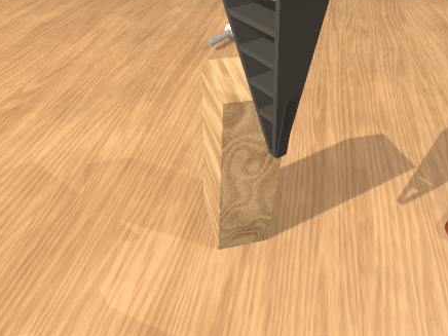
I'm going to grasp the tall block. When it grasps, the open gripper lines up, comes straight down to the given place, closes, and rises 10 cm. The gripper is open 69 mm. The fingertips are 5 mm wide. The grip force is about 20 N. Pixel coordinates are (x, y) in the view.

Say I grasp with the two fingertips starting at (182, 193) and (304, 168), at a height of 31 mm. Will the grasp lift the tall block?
Yes
